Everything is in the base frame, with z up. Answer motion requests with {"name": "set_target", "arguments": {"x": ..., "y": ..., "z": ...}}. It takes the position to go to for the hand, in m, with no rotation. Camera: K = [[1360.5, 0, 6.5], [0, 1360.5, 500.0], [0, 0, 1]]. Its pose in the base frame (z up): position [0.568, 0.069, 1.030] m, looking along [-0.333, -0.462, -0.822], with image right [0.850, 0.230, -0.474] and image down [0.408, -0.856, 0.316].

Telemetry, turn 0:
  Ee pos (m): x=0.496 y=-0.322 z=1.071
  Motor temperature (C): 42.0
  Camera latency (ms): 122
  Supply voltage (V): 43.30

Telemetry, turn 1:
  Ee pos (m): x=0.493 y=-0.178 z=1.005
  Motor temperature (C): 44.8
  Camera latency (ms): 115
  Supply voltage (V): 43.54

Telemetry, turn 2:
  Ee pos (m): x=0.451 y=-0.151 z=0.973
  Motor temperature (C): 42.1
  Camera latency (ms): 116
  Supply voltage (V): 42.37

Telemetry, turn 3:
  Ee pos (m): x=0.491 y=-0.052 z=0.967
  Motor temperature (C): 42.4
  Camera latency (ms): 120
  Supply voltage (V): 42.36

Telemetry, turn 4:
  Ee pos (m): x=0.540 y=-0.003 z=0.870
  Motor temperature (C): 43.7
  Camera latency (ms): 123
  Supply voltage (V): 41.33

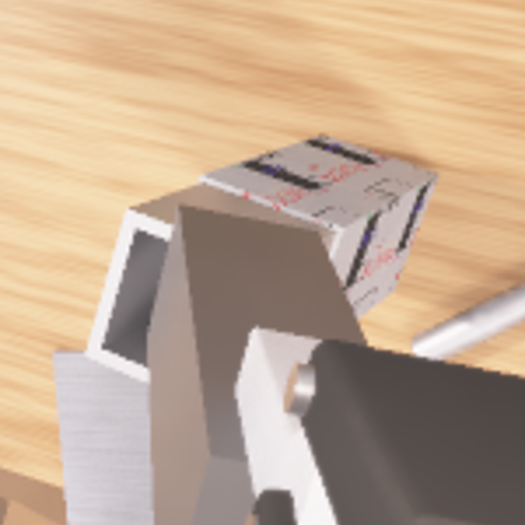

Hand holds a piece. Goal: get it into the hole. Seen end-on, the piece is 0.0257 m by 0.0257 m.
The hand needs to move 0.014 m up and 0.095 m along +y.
{"name": "set_target", "arguments": {"x": 0.540, "y": 0.092, "z": 0.884}}
